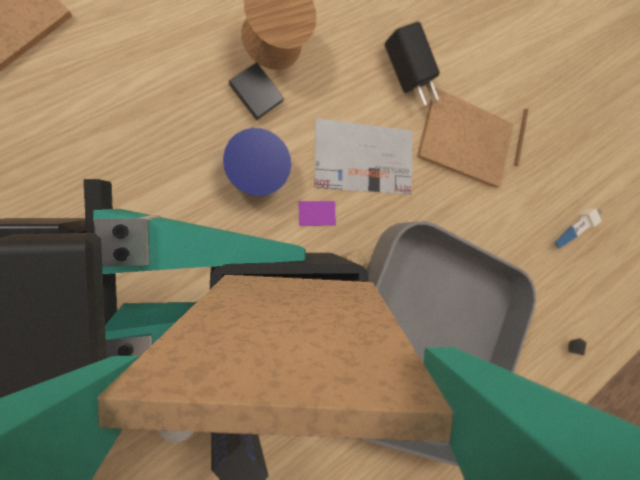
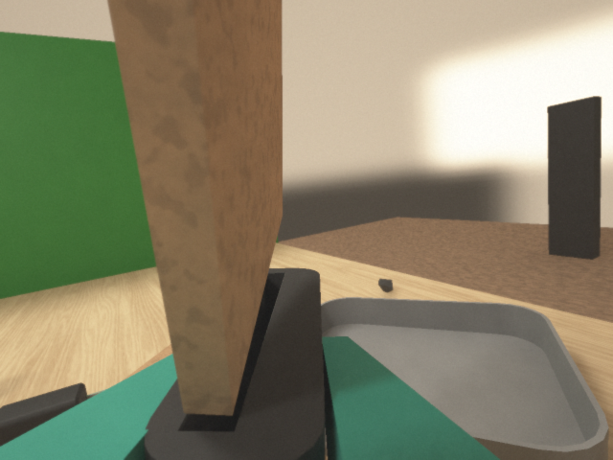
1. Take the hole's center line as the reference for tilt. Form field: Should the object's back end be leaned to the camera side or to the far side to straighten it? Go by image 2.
The back end should be leaned 16° to the far side.

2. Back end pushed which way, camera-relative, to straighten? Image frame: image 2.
Away from the camera.

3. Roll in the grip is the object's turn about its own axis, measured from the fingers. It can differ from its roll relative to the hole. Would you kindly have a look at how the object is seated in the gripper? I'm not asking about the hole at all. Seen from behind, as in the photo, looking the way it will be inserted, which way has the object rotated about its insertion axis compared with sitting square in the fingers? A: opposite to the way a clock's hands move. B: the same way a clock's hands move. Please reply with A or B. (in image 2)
B

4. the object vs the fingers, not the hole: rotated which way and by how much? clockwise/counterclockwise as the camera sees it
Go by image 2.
clockwise, 4°
